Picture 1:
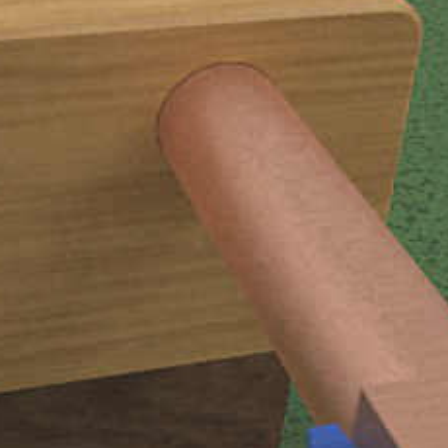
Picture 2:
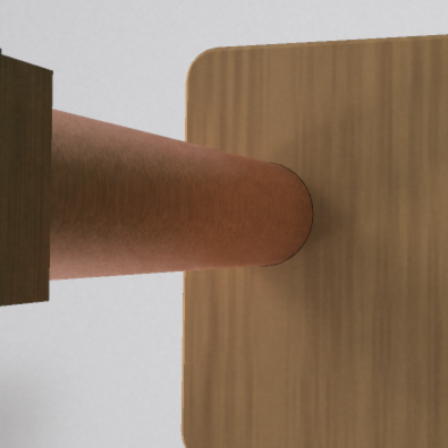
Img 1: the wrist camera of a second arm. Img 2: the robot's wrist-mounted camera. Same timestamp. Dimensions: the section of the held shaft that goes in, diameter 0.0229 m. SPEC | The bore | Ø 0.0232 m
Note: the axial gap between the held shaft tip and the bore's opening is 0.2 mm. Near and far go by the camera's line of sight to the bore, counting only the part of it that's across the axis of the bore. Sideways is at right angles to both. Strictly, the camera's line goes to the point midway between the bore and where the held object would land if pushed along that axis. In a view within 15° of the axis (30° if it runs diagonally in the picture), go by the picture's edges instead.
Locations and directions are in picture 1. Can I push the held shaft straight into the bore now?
Yes. It's lined up and straight, so slide it straight in.
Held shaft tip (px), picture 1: (219, 120)
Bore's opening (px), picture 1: (218, 119)
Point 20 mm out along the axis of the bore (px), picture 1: (261, 183)
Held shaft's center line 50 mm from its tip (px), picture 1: (343, 304)
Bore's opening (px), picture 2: (264, 214)
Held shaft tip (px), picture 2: (263, 214)
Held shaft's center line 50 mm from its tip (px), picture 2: (112, 200)
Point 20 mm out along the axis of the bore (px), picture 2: (217, 209)
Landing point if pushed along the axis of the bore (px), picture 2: (264, 214)
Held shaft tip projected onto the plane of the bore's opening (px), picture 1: (218, 119)
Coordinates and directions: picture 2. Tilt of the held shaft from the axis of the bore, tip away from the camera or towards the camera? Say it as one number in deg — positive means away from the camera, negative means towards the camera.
0
